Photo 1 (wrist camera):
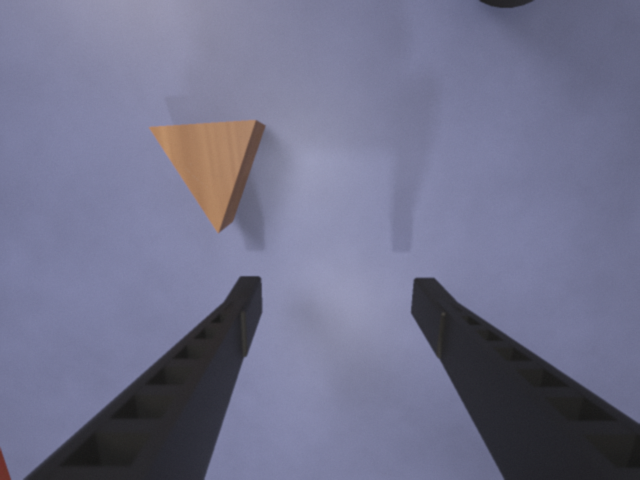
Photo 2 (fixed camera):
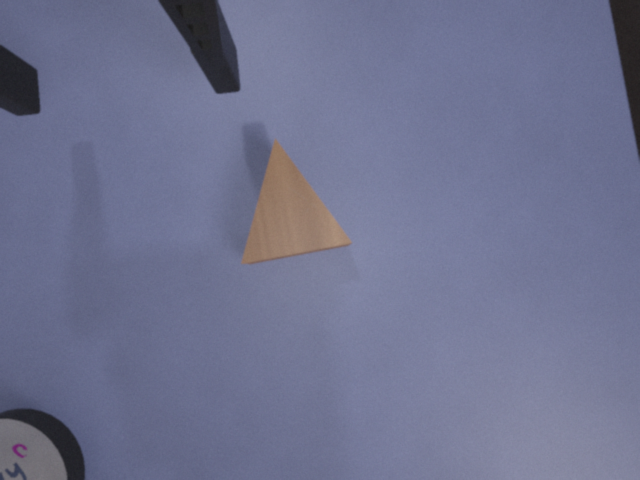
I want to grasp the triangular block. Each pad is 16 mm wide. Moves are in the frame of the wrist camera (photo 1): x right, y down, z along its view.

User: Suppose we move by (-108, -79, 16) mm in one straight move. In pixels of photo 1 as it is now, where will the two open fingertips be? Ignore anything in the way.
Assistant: (58, 136) and (194, 138)

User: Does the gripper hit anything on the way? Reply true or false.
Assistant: true
